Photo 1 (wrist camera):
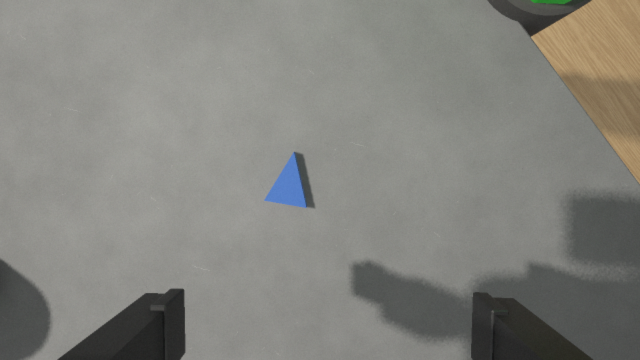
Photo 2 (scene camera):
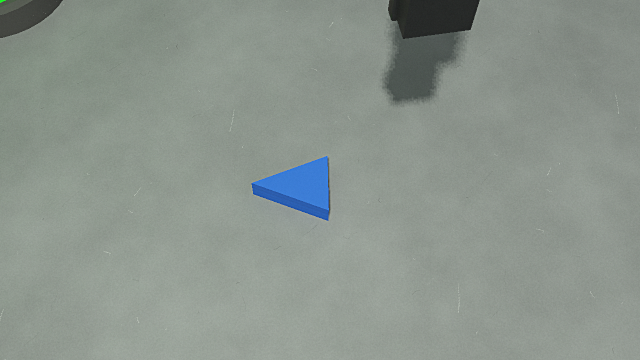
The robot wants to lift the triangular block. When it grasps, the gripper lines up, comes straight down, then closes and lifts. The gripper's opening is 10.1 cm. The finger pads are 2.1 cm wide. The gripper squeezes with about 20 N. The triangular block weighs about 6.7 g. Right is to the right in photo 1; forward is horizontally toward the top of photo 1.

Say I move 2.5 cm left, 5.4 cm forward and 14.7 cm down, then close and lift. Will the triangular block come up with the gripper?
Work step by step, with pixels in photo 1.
Open fingertips: (226, 162) and (363, 163)
Their height above the table: 0.7 cm
Way in: clear.
The fingers overlap it by 0.6 cm from their tips.
Width at the pads: 1.5 cm
Once gripped, the pads press on it about 20° from head-on.
Weight: about 6.7 g
Center of mass: (288, 186), 1.5 cm horizontally from the middle of where it's gripped
The pads can hold that.
Answer: Yes.

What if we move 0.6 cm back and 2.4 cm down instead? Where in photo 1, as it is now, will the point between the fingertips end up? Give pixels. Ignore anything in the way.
(327, 311)

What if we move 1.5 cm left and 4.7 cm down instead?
(295, 278)
